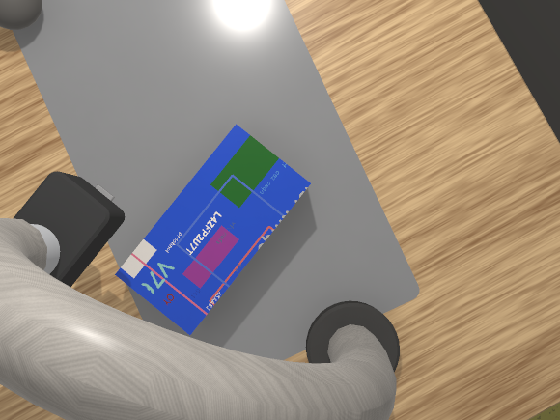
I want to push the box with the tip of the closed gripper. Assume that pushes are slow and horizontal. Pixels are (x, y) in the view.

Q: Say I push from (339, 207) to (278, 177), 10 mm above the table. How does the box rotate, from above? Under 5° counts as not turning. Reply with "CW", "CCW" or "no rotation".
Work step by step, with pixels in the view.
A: In the view, it goes mostly left.
The center of mass is at (215, 228).
The push's line passes above the center of mass.
Pushing left, above the center of mass, turns it counterclockwise.
Answer: CCW
